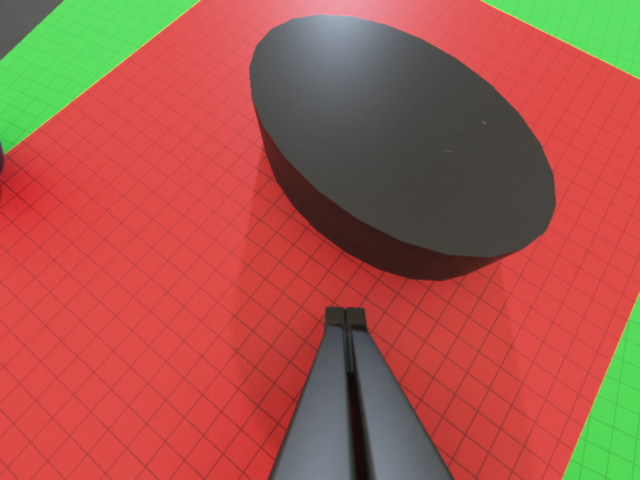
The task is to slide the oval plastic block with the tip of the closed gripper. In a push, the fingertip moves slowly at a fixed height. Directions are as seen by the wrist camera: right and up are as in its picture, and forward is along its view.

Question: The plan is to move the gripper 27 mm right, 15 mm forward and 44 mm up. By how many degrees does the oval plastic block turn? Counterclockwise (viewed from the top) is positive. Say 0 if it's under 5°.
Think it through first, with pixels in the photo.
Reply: The push goes from (343, 319) to (407, 198).
In the photo, it goes mostly up.
The center of mass is at (381, 150). Projected to the push's height, it's at (378, 159).
The push's line passes right of the center of mass.
Pushing up, right of the center of mass, turns it counterclockwise.
Answer: 20
